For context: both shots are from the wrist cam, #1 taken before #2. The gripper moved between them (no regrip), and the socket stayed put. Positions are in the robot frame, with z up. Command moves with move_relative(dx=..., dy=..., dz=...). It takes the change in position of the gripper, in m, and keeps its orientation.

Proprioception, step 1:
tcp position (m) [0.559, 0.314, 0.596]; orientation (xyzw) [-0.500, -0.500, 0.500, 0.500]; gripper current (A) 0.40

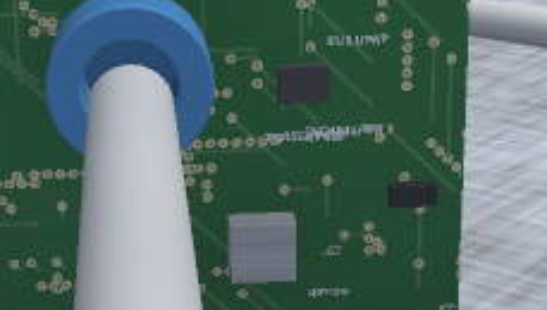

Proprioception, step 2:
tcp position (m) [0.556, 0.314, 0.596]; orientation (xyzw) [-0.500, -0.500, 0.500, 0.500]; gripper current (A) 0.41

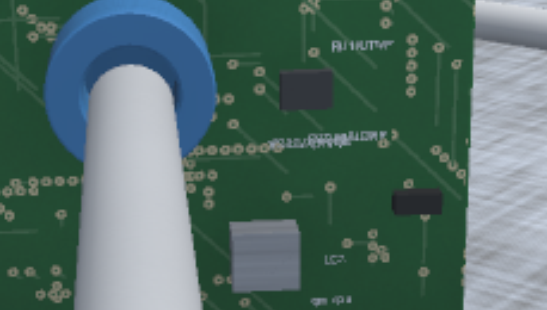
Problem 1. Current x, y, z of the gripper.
[0.556, 0.314, 0.596]

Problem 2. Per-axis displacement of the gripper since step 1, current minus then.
[-0.003, 0.000, 0.000]

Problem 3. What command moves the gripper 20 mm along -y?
move_relative(dx=0.000, dy=-0.020, dz=0.000)
